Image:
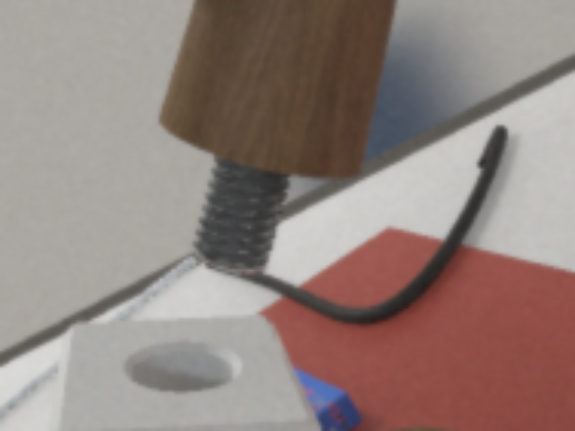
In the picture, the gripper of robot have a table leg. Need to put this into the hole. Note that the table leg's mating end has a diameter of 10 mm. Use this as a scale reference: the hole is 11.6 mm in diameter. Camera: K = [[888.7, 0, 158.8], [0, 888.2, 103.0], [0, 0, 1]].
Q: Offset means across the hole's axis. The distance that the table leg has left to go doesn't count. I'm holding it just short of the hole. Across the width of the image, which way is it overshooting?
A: To the right.
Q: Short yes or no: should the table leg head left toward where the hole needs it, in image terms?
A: Yes
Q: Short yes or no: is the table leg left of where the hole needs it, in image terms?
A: No
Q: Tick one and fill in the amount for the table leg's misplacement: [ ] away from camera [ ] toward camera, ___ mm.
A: Away from camera, 13 mm
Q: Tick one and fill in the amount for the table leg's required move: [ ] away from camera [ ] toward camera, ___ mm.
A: Toward camera, 13 mm
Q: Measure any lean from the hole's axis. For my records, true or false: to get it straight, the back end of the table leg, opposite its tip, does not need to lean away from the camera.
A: False
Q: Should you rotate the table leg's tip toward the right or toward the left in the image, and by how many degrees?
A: Toward the right, 14°
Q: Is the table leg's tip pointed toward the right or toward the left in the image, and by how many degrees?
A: Toward the left, 14°
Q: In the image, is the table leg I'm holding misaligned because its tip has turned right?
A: No
